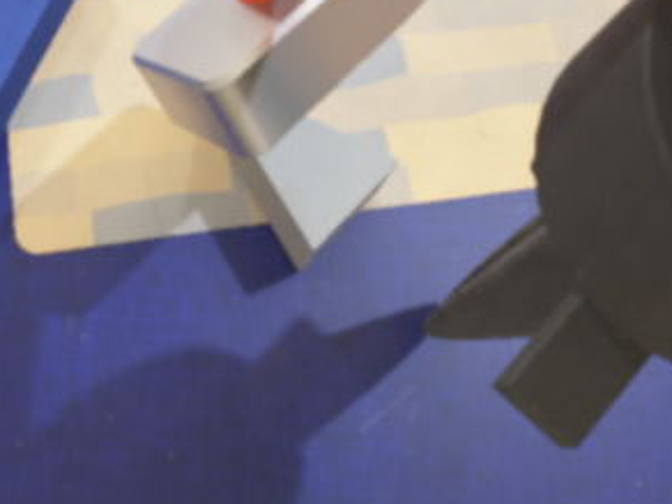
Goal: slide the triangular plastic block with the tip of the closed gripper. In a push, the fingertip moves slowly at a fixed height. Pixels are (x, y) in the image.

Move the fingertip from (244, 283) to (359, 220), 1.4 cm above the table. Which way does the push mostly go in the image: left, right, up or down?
right

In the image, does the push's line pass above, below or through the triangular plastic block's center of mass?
Below it

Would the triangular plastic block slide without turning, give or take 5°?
No
